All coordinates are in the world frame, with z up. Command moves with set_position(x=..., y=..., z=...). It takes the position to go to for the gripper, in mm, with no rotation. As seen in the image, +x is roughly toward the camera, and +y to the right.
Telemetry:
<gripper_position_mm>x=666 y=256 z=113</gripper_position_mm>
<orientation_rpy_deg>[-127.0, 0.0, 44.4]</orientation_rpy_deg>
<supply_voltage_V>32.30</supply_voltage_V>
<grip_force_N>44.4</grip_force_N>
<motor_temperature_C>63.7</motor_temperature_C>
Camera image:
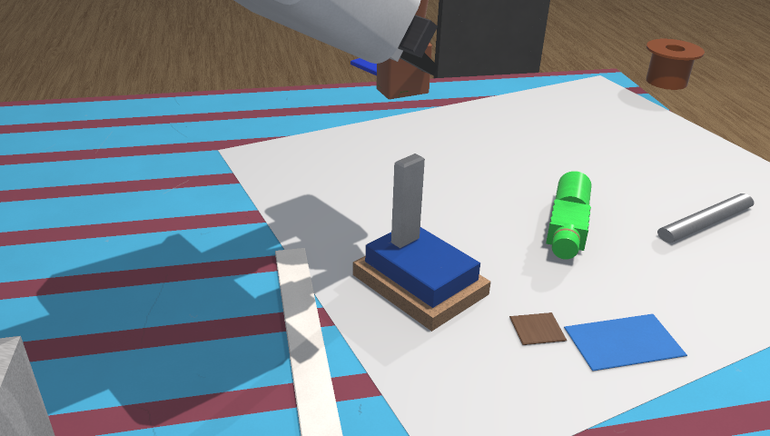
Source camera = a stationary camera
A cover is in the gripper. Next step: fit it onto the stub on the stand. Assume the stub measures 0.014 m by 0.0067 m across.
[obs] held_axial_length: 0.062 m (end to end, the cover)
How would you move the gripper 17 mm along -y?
set_position(x=666, y=239, z=113)
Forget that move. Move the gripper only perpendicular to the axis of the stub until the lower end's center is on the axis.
set_position(x=678, y=261, z=113)
